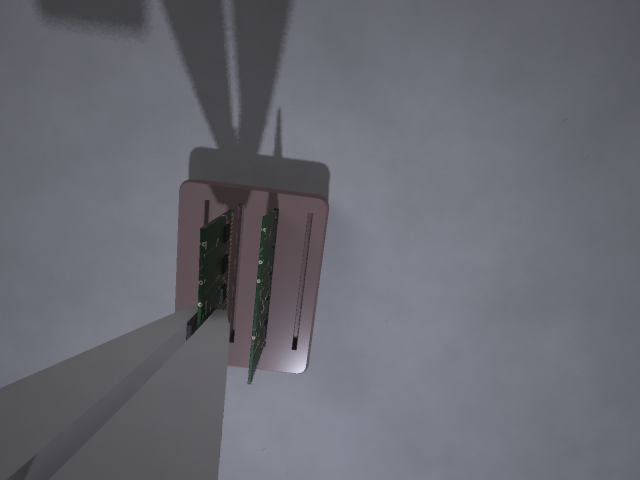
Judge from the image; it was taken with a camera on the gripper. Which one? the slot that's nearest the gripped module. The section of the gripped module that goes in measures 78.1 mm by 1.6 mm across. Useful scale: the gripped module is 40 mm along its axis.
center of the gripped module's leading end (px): (227, 287)
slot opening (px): (236, 276)
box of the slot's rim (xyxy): [229, 205, 244, 341]
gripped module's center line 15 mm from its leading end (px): (218, 301)
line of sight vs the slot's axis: 24°
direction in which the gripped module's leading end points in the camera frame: [-0.04, -0.26, 0.97]
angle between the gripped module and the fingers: 5°
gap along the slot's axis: 16.0 mm

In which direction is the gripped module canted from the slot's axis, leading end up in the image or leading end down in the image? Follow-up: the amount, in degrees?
up, 4°

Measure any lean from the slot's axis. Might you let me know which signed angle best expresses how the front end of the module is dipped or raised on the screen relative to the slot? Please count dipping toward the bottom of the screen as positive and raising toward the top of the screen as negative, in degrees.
-4°
